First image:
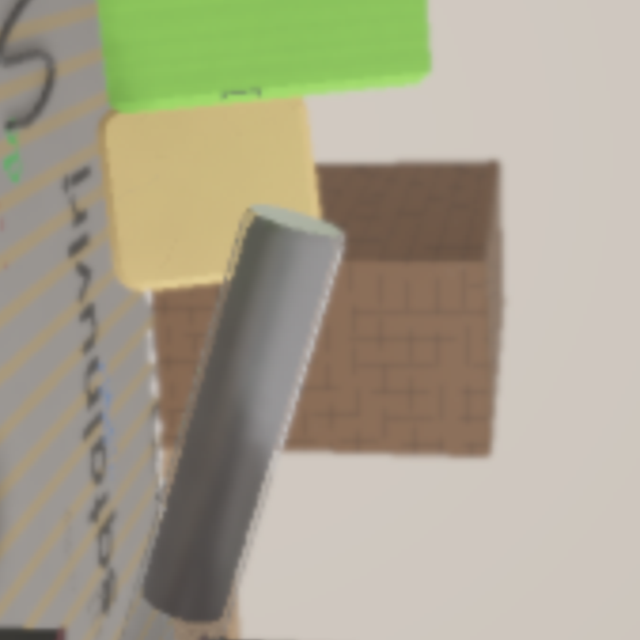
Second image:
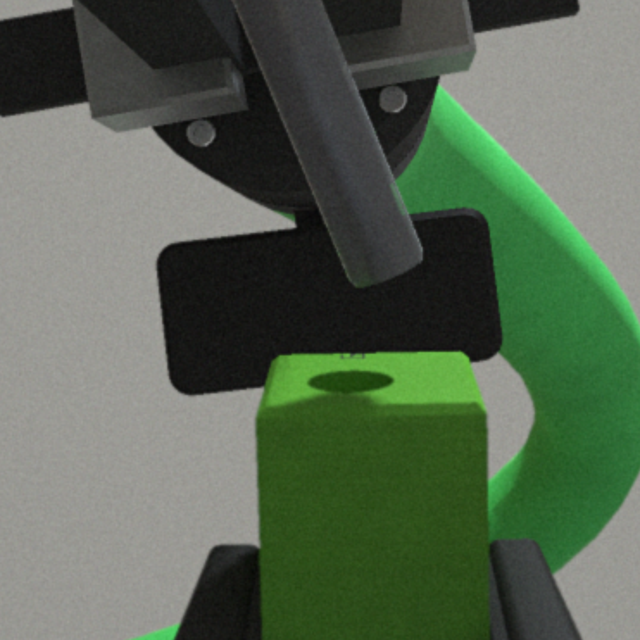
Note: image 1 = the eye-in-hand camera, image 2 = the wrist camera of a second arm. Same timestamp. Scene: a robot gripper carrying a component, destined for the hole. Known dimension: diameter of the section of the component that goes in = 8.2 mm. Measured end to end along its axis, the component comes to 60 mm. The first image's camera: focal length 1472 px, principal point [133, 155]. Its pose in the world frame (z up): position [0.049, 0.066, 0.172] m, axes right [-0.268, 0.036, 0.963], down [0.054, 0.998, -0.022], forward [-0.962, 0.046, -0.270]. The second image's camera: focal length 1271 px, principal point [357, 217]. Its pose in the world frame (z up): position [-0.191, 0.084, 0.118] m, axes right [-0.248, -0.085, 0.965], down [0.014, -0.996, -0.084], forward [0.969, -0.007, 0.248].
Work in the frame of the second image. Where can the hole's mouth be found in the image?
[350, 381]
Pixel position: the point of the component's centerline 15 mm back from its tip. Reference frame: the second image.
[333, 137]
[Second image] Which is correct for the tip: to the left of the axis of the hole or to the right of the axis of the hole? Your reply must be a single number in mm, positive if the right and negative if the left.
4.2
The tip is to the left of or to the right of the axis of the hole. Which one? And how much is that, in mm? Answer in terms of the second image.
right, 4.2 mm
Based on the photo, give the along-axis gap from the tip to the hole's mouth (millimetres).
11.2 mm
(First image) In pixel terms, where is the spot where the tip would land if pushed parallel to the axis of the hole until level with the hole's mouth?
[284, 77]
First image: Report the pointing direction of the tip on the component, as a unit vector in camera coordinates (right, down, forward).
[0.26, -0.95, -0.16]
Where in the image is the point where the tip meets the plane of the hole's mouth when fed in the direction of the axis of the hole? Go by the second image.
[390, 378]
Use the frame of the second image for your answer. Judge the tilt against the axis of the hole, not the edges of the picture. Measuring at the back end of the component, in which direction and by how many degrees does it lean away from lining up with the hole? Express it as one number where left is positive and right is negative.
+21°
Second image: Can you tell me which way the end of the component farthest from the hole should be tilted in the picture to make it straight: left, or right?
Right
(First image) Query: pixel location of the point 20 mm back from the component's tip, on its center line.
[225, 454]
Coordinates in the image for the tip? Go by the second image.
[388, 272]
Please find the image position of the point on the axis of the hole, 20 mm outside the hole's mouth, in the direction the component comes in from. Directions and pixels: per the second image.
[345, 189]
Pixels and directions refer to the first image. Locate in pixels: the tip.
[296, 219]
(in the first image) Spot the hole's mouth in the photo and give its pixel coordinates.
[228, 81]
